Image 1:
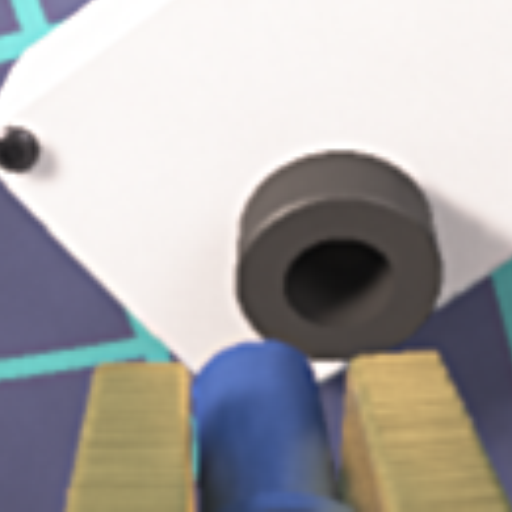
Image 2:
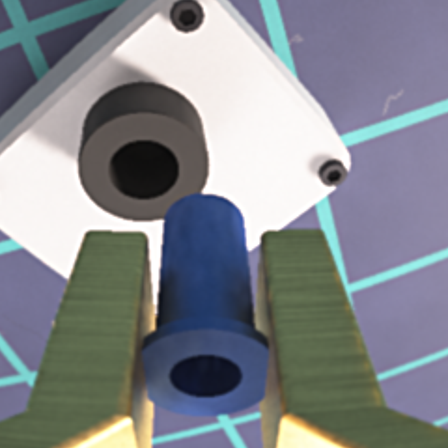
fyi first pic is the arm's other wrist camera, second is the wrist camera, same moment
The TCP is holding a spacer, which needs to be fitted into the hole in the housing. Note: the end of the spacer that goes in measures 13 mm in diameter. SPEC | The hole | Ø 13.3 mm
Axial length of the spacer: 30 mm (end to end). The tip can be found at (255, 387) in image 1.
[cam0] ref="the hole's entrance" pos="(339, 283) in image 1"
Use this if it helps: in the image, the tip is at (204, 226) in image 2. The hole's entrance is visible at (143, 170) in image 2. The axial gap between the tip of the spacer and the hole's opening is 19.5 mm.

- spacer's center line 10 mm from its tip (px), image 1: (262, 444)
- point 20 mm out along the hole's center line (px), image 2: (146, 239)
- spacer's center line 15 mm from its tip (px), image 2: (204, 293)
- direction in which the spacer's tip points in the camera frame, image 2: [-0.03, -0.46, 0.89]
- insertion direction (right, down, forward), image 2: [-0.13, -0.46, 0.88]
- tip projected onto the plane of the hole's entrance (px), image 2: (193, 160)
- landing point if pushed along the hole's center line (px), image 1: (260, 293)
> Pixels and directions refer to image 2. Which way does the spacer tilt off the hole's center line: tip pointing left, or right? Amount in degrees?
5° right
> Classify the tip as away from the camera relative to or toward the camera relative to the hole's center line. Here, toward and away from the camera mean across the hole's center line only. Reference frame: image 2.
toward
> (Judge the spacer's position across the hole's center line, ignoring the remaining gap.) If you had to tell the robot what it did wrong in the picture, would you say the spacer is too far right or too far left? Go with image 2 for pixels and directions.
I'd say it's too far right.
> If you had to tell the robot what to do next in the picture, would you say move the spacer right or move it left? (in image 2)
I'd say move it left.
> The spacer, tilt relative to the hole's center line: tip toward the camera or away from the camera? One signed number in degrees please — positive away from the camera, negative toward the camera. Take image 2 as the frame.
0
